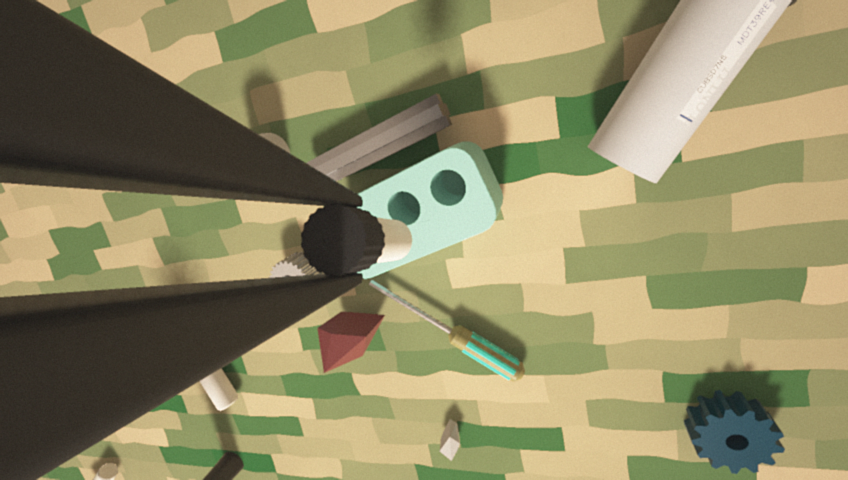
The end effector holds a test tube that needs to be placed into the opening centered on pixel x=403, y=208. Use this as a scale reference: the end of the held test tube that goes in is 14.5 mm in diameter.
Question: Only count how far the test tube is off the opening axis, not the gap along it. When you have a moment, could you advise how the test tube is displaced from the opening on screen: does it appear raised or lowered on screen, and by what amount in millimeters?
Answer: Lowered, 3.1 mm
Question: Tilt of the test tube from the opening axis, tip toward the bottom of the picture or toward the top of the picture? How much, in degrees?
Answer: down, 18.2 degrees
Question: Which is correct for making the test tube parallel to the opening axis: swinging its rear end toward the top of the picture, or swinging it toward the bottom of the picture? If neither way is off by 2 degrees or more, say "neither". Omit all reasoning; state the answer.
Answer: down
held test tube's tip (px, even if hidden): [393, 240]
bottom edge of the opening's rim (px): [404, 225]
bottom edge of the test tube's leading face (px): [392, 257]
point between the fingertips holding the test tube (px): [354, 240]
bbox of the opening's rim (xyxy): [387, 191, 420, 225]
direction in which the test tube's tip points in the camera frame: [0.25, 0.00, 0.97]
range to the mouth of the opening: 18.1 cm
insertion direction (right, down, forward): [0.29, -0.31, 0.91]
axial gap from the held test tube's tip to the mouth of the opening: 32.6 mm
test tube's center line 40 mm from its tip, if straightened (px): [342, 285]
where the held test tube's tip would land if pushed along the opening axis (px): [420, 216]
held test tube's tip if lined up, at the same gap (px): [374, 230]
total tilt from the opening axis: 18.3 degrees
